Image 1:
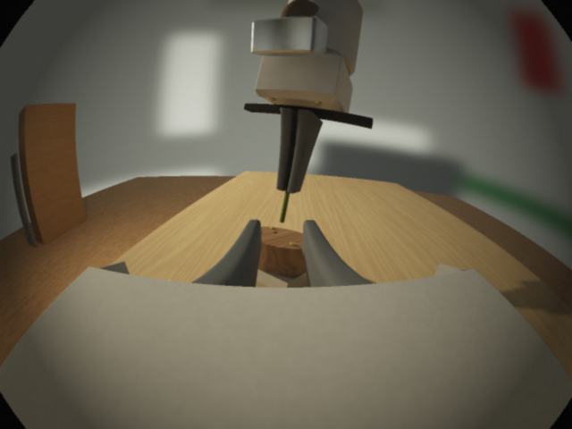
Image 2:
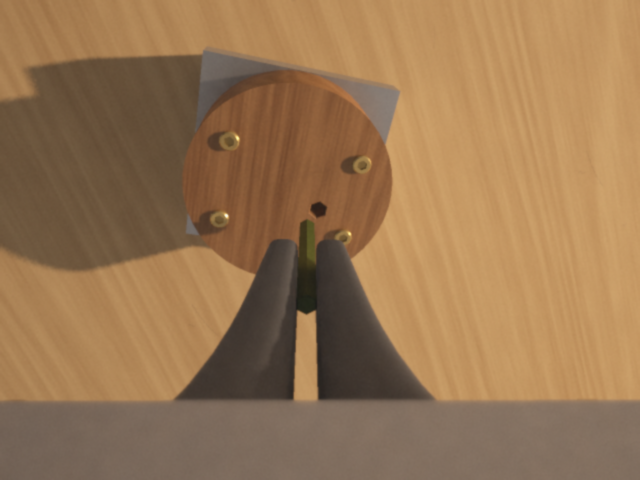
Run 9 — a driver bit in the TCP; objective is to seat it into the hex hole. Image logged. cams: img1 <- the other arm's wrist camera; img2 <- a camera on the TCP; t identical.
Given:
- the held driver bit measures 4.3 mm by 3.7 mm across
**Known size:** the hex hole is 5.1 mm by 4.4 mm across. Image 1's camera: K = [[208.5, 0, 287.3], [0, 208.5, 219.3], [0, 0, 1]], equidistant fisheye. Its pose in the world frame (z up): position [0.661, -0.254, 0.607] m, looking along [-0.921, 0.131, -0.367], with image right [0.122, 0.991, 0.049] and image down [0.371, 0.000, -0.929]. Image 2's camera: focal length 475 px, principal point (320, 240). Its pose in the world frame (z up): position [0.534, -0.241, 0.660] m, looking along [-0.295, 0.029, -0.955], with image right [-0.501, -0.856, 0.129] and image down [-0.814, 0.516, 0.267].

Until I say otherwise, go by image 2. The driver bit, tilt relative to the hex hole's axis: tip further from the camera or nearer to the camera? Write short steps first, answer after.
If it were straight, the driver bit would be seen about 27° from end-on
It's seen about 20° from end-on
Its back end leans 27 - 20 = 7° nearer to the camera, so its tip points further from the camera
Final answer: further
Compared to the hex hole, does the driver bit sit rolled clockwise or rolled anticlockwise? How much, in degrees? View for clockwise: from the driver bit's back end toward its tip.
anticlockwise, 11°
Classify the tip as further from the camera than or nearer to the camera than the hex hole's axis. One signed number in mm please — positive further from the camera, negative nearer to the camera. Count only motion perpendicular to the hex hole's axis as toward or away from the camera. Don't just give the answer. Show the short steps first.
Image 2: tip at (307, 226), hex hole at (317, 210)
Image 1: tip at (281, 222), hex hole at (276, 232)
Let g be the gap along the axis, d the offset away from image 2's camera, and s the offset to the right in image 2
s ≈ -3.6 mm
In image 2 it looks 3.6 mm out along the axis: 0.42 g + 0.91 d + 0.03 s = 3.6
In image 1 it looks 9.4 mm out along the axis: 0.97 g + 0.25 d + 0.06 s = 9.4
Solving: g = 10.1 mm, d = -0.6 mm
Final answer: -0.6
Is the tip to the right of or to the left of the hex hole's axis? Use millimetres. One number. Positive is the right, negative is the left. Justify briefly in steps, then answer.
Tip at (307, 226), hex hole at (317, 210)
Gap along the axis ≈ 10.1 mm
Pushed straight in, it lands at (304, 210)
Its miss has a component of 12.9 px to the left
Scale that way ≈ 3.59 px/mm
Offset = 12.9 / 3.59 = 3.6 mm
Final answer: -3.6
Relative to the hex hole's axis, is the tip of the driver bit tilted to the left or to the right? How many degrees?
right, 3°
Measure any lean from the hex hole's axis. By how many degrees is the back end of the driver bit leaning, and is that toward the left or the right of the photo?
3°, toward the left.
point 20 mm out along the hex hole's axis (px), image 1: (279, 209)
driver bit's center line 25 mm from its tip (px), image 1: (287, 193)
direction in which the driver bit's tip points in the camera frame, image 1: [-0.19, 0.93, 0.31]
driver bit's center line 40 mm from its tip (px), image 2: (306, 302)
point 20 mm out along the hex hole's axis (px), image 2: (324, 244)
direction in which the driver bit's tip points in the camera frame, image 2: [-0.02, -0.37, 0.93]
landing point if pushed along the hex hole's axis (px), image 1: (279, 233)
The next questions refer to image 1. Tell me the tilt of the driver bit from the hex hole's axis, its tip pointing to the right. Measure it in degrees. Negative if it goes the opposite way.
-1
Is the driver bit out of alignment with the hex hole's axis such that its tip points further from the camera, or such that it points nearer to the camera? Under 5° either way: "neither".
further
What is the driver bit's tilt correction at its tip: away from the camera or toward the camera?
The tip needs 7° toward the camera.
